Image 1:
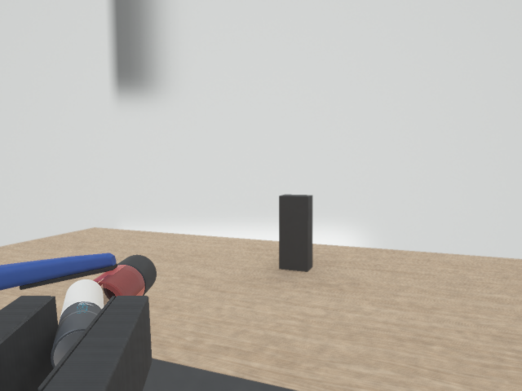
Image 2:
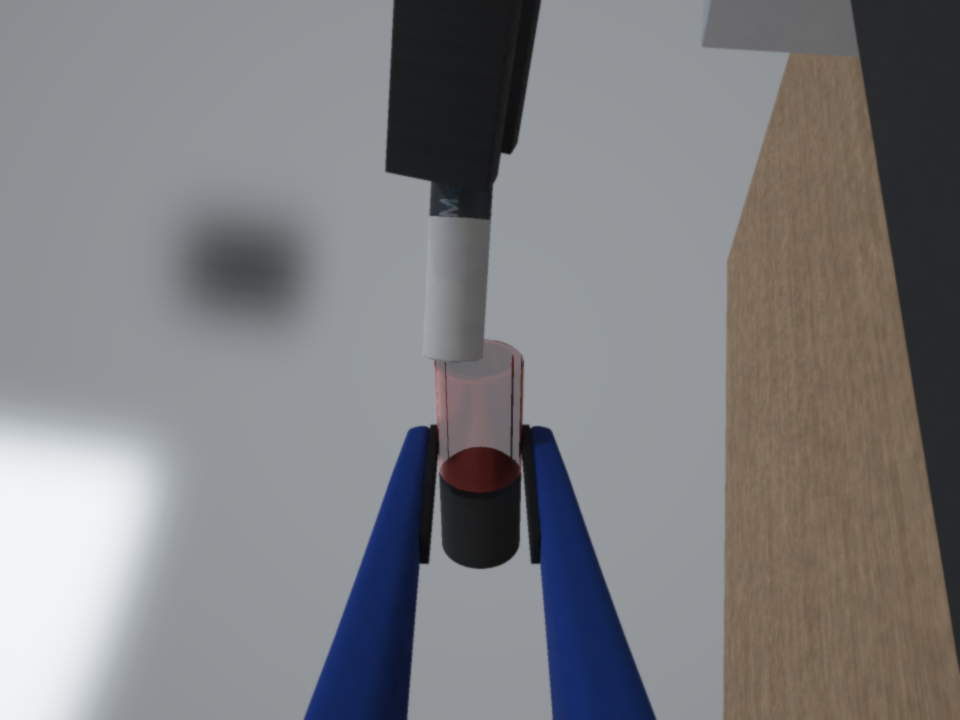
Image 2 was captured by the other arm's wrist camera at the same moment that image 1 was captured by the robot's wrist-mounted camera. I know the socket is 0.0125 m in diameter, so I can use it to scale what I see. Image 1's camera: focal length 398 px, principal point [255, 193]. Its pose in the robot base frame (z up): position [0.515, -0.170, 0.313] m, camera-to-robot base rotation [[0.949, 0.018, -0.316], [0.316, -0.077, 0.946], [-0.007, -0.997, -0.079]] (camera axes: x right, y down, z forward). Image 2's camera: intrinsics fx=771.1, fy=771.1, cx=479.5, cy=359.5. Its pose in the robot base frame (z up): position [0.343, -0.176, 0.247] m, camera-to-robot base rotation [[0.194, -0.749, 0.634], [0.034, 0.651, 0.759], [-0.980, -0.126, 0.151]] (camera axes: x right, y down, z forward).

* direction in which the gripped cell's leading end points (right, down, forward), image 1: [-0.37, -0.03, 0.93]
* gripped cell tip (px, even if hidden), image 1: [84, 296]
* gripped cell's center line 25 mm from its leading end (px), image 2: [460, 212]
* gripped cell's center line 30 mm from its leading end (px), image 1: [81, 330]
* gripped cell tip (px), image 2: [452, 357]
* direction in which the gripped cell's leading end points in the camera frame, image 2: [-0.06, 0.99, 0.16]
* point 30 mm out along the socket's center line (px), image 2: [477, 195]
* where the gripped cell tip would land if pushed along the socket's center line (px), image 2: [452, 366]
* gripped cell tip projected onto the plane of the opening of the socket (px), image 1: [87, 294]
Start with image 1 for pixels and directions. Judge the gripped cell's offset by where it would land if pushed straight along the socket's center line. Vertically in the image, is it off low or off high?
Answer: High
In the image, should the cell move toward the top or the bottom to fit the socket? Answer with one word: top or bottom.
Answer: bottom
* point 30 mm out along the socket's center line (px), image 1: [51, 348]
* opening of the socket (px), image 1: [99, 307]
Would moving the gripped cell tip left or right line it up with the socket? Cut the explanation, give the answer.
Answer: right
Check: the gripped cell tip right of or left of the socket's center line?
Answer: left
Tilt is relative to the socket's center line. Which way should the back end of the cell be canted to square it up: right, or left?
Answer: It should be canted left.
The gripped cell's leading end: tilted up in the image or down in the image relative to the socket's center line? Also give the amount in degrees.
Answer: 0 deg
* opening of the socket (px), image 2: [479, 358]
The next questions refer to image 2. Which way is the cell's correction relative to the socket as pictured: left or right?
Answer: Right
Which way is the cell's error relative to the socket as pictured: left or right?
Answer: Left
